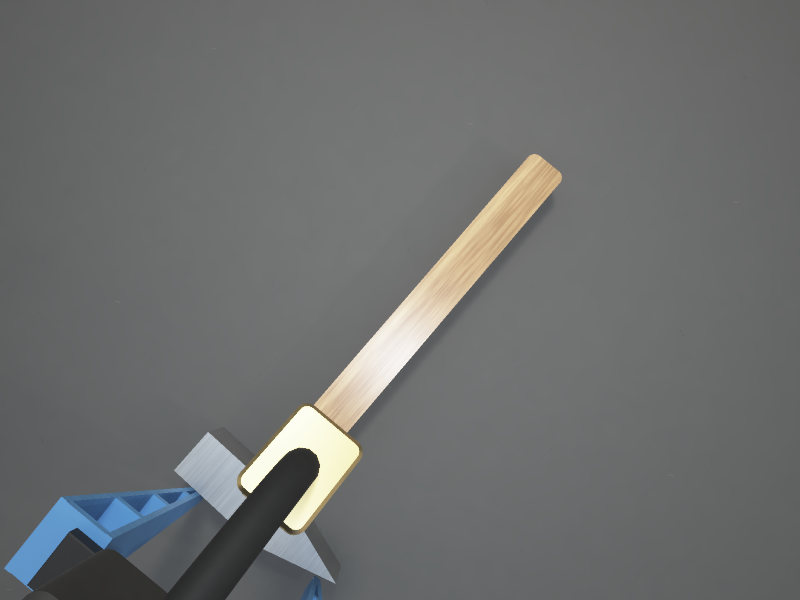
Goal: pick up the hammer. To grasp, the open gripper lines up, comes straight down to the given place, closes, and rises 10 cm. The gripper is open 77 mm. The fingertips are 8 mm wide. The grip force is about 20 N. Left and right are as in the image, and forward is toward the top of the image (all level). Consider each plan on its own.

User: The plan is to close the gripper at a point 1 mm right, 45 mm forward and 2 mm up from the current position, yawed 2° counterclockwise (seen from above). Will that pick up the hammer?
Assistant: Yes.

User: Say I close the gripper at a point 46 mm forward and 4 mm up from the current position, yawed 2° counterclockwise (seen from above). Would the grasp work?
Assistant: Yes
